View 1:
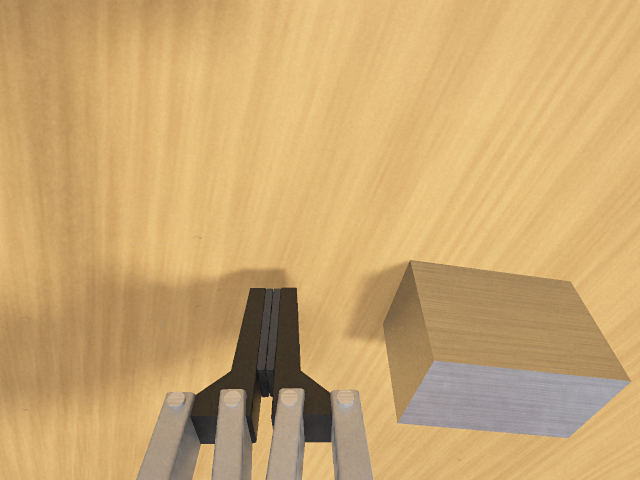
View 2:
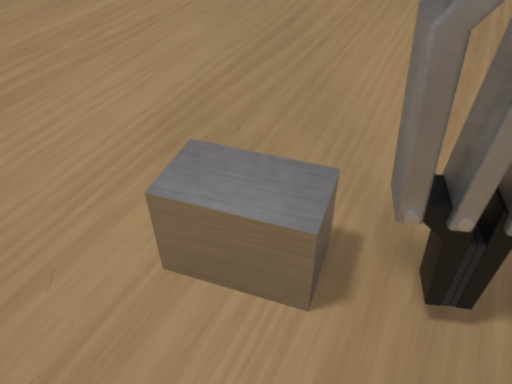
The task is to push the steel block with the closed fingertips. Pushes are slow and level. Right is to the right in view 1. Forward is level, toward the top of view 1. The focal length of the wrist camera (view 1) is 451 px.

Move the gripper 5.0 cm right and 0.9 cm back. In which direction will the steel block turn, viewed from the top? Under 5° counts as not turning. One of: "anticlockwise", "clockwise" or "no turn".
no turn
